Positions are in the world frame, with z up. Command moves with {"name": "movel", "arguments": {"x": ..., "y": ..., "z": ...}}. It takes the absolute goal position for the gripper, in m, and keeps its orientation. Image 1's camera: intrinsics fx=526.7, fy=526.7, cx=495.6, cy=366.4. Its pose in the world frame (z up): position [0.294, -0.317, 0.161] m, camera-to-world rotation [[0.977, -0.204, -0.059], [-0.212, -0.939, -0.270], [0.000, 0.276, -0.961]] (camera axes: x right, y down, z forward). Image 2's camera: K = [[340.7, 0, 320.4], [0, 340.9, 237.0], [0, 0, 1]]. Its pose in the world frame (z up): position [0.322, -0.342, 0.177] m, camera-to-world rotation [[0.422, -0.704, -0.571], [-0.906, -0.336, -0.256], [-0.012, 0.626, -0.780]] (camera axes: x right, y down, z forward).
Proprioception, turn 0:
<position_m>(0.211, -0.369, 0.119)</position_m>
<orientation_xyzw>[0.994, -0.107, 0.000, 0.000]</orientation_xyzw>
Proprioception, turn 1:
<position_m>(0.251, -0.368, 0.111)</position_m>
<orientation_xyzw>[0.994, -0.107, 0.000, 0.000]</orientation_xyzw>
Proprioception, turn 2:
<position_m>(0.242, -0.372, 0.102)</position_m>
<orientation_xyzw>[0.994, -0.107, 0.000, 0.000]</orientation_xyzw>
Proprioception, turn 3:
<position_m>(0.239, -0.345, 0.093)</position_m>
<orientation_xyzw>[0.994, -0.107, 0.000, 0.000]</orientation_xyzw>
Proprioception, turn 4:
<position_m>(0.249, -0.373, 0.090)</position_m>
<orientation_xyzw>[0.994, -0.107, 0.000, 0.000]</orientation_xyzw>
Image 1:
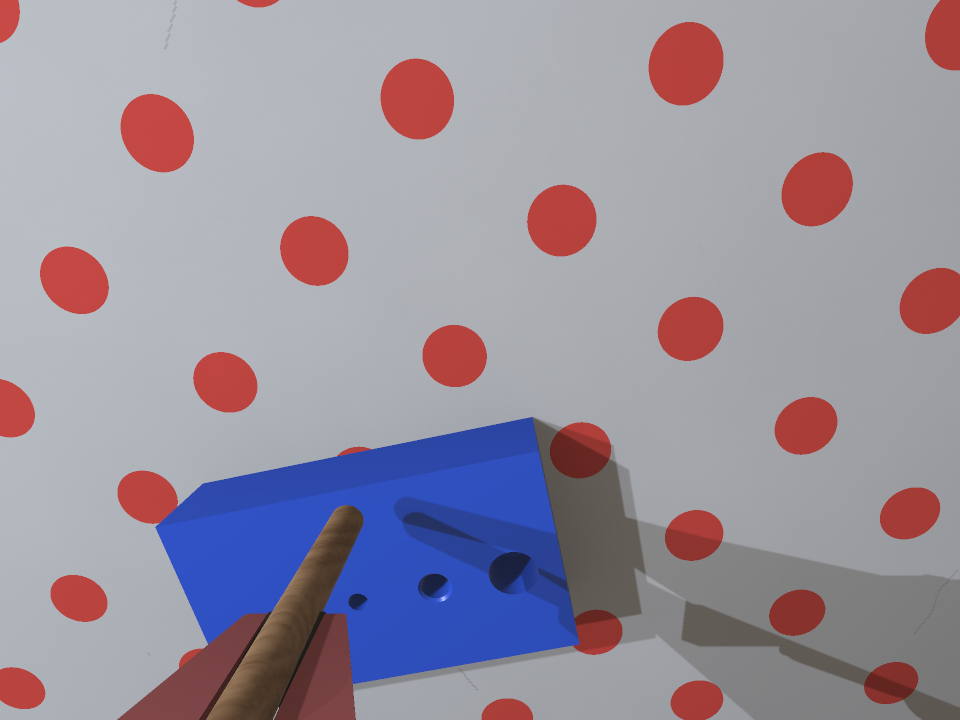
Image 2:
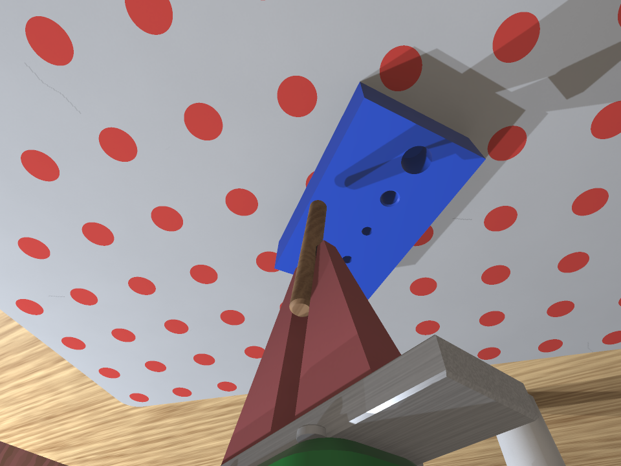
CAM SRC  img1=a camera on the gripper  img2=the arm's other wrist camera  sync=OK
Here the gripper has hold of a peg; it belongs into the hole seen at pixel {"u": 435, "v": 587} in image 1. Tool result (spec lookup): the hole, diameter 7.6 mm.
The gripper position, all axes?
(0.249, -0.373, 0.090)
